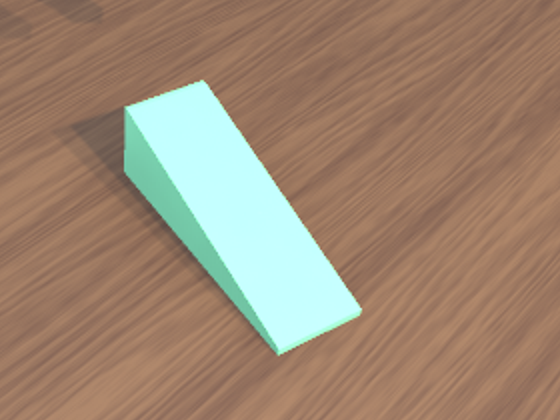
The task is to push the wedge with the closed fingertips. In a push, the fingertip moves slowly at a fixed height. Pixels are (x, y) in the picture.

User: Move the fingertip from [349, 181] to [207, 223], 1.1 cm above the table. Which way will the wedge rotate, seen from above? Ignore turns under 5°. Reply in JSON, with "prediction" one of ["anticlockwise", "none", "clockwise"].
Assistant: {"prediction": "clockwise"}

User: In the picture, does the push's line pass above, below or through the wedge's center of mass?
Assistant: Below it
